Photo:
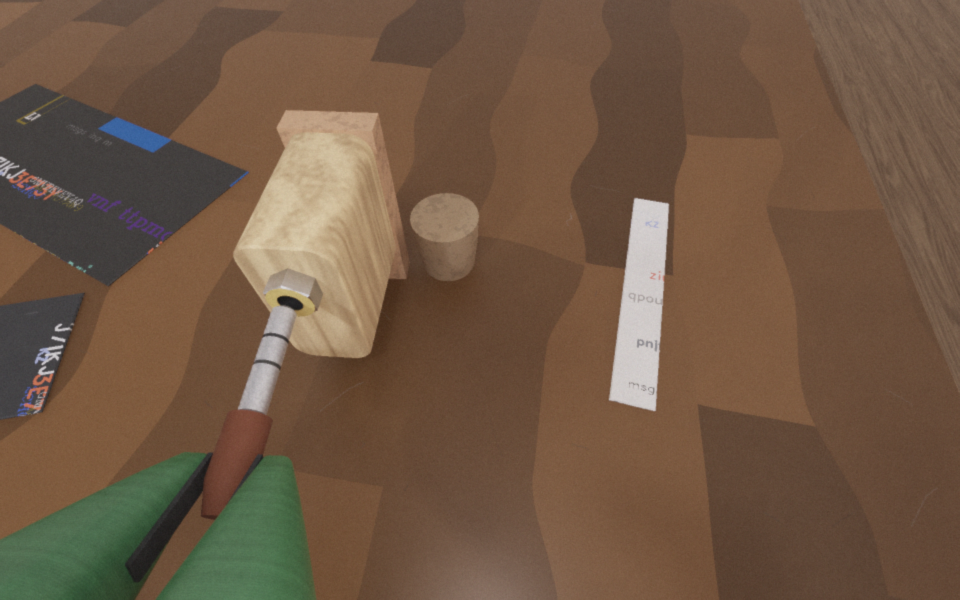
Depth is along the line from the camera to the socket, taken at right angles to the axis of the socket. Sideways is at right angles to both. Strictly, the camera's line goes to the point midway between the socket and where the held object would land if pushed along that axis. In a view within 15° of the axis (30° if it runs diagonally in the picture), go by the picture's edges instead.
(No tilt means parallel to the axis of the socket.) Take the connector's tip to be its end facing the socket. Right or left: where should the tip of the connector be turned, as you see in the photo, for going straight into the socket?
right
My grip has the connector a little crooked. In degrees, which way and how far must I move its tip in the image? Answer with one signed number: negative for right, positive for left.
-2°
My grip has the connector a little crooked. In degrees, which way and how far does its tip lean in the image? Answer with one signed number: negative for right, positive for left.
2°
